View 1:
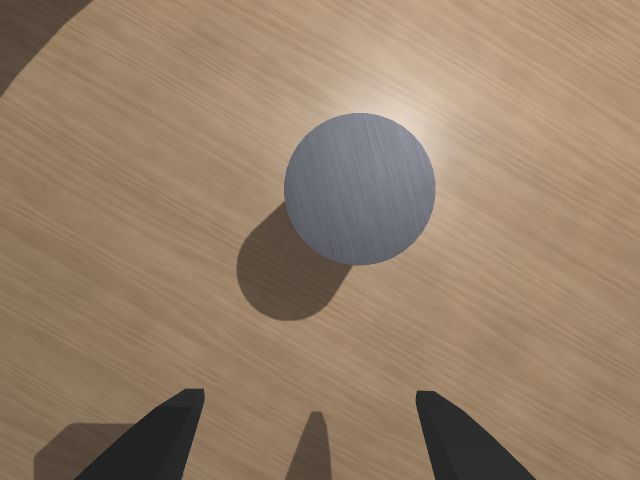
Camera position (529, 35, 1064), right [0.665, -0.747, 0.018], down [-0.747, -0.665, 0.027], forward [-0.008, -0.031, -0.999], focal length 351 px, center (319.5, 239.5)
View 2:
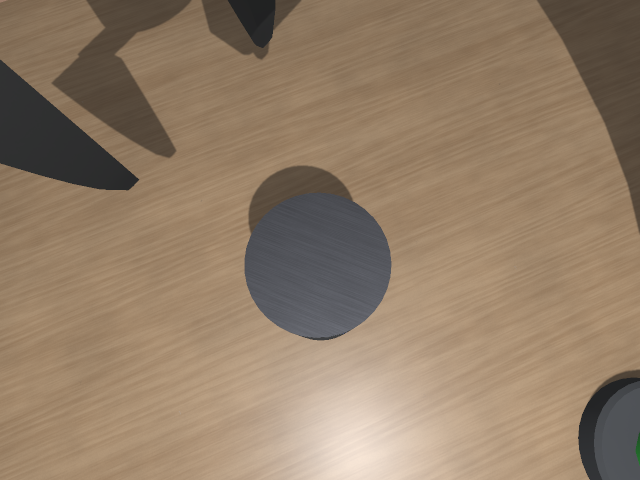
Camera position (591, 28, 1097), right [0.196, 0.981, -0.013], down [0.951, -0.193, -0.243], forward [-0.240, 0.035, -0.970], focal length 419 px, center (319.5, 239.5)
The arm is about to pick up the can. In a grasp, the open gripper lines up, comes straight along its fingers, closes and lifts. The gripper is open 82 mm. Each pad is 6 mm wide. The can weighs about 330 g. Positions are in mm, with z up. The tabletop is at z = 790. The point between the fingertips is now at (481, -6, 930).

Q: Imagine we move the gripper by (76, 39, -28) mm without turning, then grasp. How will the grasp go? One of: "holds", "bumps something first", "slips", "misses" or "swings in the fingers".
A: holds
